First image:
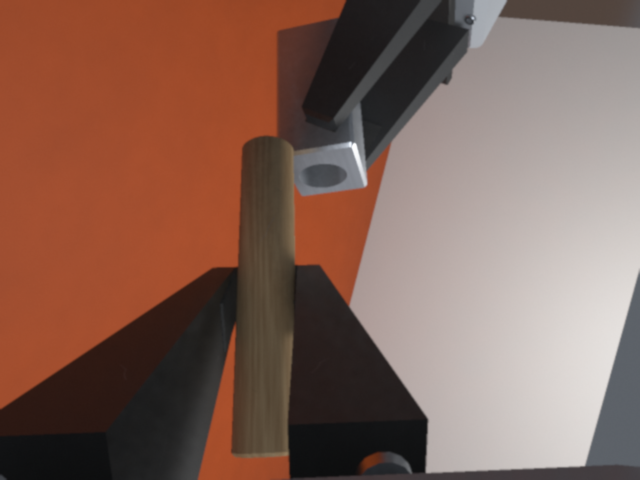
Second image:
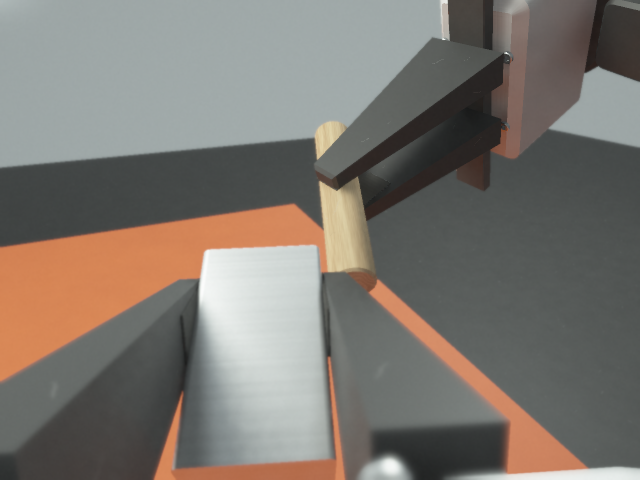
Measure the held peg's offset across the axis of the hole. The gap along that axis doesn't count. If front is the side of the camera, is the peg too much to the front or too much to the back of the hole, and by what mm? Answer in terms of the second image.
Too much to the back, 11.7 mm.
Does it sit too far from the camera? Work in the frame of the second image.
Yes.
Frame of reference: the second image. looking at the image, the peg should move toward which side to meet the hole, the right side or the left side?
the left side
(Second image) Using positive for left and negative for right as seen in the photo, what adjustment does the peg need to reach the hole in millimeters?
+28.8 mm
